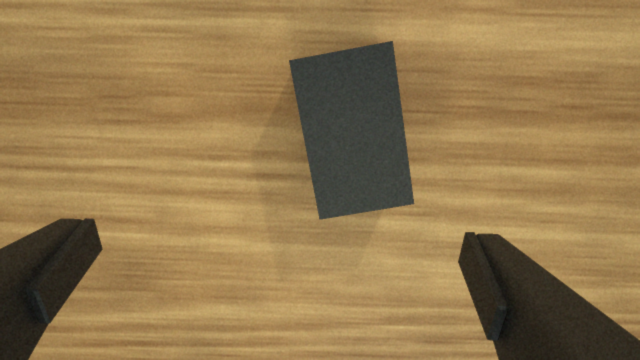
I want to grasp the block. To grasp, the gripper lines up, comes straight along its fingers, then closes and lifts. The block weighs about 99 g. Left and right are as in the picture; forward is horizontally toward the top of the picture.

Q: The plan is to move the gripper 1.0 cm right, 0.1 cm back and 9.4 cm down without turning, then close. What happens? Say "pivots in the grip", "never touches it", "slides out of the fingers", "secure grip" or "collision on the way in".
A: secure grip
